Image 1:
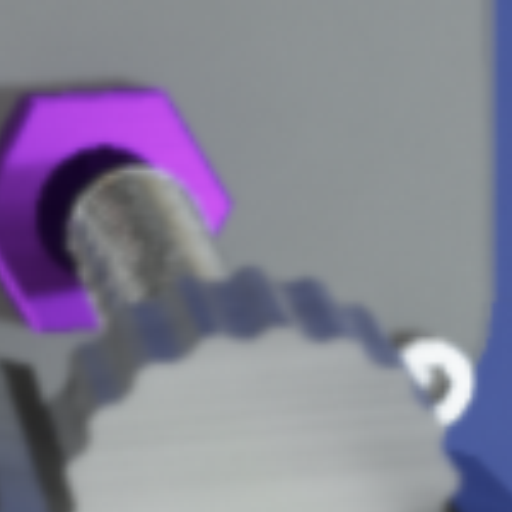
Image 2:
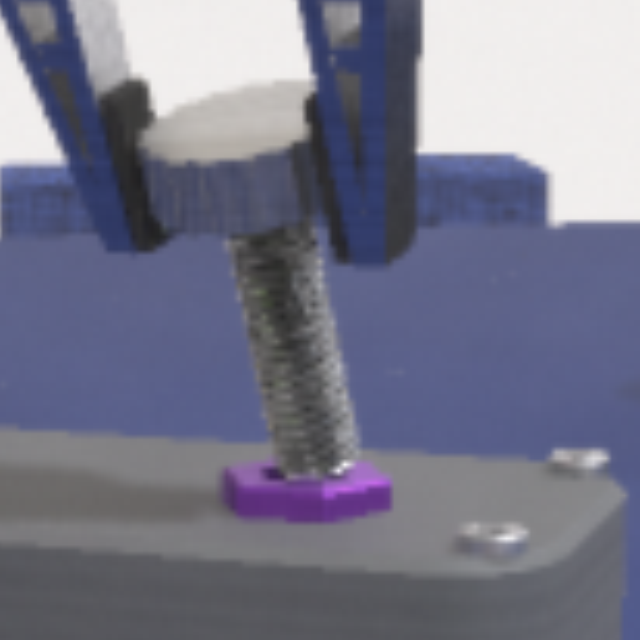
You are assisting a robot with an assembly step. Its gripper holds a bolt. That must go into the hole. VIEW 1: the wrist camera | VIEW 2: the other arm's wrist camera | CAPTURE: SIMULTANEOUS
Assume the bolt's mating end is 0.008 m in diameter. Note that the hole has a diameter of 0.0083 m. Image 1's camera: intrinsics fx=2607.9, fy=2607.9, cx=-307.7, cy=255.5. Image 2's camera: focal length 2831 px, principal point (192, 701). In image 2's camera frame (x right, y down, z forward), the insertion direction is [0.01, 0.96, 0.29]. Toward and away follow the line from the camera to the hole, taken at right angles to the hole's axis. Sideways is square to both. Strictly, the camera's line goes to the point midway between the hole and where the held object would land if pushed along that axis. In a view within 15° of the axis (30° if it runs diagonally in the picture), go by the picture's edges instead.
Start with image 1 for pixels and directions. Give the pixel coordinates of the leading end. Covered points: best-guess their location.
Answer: (133, 224)

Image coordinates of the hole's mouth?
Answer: (102, 213)

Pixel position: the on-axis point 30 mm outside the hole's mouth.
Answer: (271, 287)

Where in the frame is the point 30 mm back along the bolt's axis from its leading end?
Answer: (242, 472)

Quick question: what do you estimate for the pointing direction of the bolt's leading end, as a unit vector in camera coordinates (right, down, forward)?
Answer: [-0.03, -0.42, 0.91]

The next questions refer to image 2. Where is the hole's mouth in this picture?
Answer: (305, 472)

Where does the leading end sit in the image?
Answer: (318, 461)

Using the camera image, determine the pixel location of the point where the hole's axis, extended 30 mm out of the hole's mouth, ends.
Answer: (304, 144)

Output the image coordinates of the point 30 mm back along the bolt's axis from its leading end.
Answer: (254, 156)

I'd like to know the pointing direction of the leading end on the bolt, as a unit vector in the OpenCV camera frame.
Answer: [0.21, 0.84, 0.50]

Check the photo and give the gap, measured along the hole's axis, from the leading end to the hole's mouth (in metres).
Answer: 0.0012 m

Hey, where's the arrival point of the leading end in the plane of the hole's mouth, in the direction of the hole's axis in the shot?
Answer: (318, 475)

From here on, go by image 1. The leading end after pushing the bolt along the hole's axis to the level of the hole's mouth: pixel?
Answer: (127, 222)

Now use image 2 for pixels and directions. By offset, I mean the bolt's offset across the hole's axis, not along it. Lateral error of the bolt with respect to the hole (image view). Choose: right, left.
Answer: Right

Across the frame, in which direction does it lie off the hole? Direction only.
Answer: right

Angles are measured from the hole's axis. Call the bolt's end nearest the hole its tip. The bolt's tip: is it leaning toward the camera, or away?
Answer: away

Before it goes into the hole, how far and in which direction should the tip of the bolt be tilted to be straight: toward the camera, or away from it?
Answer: 14° toward the camera

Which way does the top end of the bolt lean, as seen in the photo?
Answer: Left

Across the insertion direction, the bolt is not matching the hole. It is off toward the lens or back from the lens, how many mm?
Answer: Toward the lens, 1.1 mm.
